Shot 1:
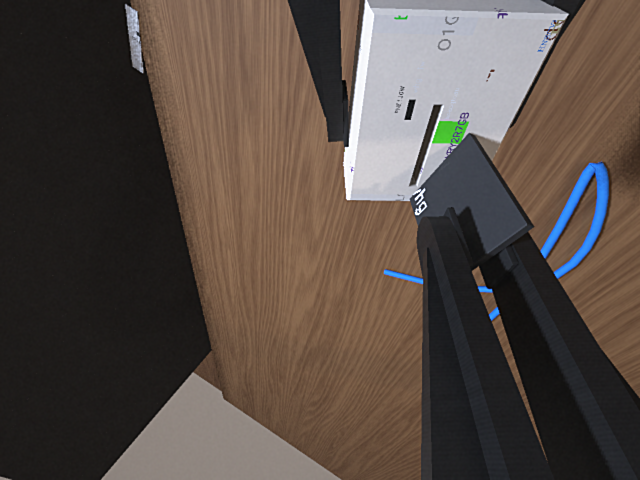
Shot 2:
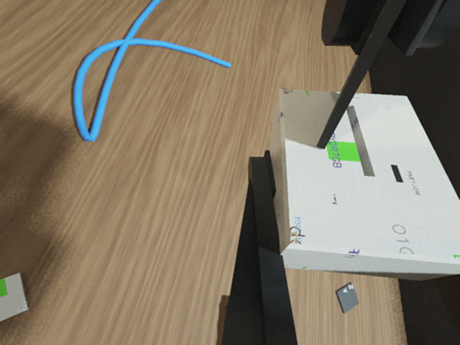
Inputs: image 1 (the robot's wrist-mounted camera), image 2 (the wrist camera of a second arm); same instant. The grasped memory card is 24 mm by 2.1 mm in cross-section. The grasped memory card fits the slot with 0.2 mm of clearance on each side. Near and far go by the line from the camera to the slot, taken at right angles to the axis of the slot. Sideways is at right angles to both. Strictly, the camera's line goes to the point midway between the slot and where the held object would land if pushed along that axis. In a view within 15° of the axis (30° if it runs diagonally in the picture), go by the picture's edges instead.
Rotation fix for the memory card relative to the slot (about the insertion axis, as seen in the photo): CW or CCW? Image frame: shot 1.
CCW
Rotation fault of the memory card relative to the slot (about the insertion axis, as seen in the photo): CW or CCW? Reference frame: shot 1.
CW
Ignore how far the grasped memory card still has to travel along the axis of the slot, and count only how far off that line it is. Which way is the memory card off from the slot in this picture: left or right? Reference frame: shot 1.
right
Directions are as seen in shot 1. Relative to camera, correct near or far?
Near
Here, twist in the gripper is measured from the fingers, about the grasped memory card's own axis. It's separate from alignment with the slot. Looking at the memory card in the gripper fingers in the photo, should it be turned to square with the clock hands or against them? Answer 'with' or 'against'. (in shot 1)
against
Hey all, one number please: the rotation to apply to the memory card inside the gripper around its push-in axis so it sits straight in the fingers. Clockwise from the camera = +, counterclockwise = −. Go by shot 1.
-25.7°
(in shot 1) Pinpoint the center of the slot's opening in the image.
(424, 150)
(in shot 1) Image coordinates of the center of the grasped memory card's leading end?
(439, 169)
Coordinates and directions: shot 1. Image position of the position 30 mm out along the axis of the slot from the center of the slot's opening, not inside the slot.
(458, 235)
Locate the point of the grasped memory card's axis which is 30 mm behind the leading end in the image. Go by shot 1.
(477, 254)
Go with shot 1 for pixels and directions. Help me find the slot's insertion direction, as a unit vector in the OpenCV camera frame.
[0.00, -0.75, 0.66]
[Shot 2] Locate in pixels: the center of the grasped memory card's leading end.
(333, 118)
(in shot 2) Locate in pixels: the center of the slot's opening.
(358, 136)
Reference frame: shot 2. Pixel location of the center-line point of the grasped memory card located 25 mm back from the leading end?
(384, 15)
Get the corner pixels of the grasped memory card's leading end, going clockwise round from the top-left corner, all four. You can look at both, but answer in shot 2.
(340, 92), (347, 94), (324, 150), (315, 147)
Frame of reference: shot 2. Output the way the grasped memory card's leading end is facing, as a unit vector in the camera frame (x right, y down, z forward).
[0.01, 0.54, 0.84]
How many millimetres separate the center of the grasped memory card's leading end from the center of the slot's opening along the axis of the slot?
0 mm
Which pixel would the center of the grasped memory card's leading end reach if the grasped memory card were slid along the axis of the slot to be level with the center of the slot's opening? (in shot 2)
(332, 119)
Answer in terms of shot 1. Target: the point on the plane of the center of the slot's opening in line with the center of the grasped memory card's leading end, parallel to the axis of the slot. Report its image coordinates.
(438, 169)
